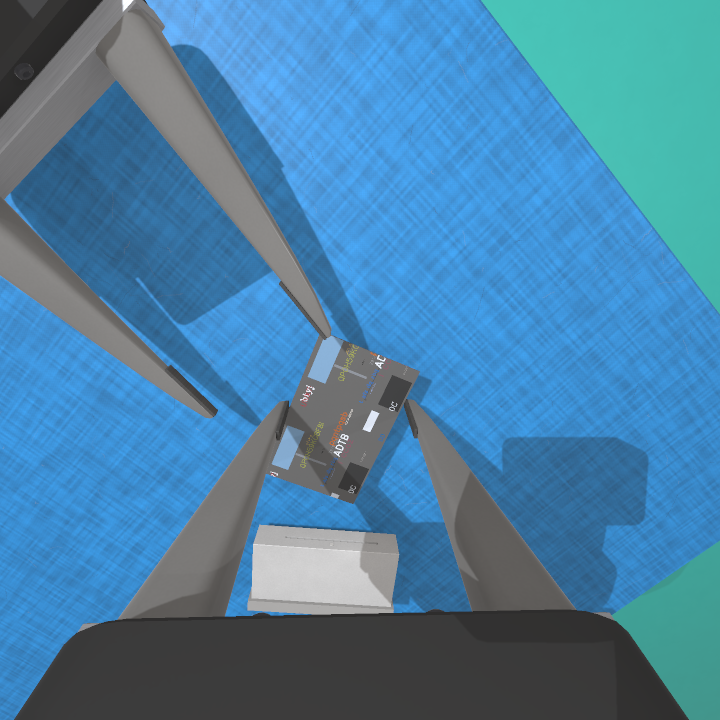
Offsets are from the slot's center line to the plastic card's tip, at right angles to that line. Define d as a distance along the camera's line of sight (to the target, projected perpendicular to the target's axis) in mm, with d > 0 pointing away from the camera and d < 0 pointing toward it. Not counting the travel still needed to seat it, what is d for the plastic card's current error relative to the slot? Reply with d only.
-1
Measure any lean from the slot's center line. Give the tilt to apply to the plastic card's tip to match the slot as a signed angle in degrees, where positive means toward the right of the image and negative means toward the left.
+17°
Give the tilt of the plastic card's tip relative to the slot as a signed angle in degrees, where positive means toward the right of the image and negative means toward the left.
-17°
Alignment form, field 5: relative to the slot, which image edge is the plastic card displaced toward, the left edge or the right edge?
Left edge
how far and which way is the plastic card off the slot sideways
16 mm left
